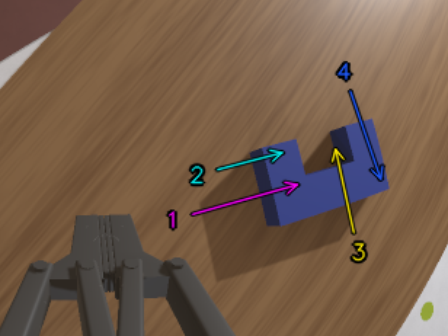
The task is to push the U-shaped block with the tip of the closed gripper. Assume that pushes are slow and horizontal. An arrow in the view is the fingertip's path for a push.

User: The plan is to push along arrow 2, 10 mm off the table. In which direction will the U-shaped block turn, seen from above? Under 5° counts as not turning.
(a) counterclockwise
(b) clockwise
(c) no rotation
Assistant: b
